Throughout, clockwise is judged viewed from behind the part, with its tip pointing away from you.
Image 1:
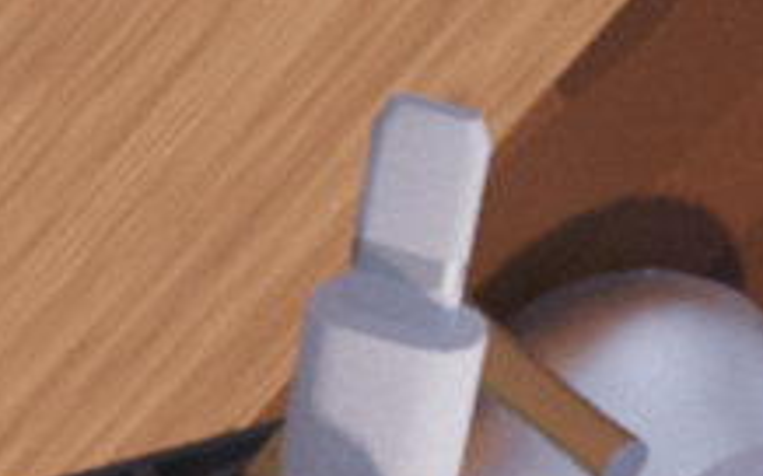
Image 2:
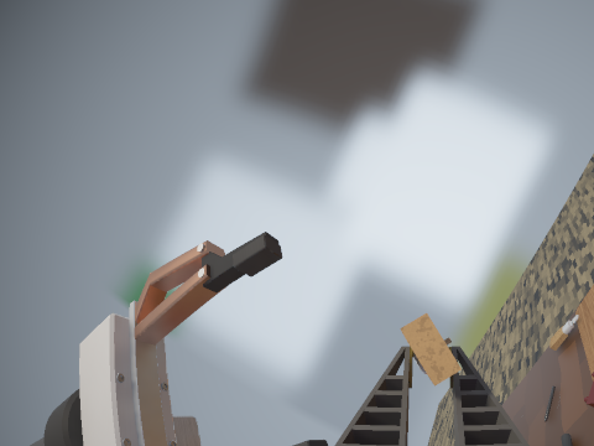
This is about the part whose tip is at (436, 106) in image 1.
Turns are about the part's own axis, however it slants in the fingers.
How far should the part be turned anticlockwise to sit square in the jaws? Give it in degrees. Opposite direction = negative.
-31
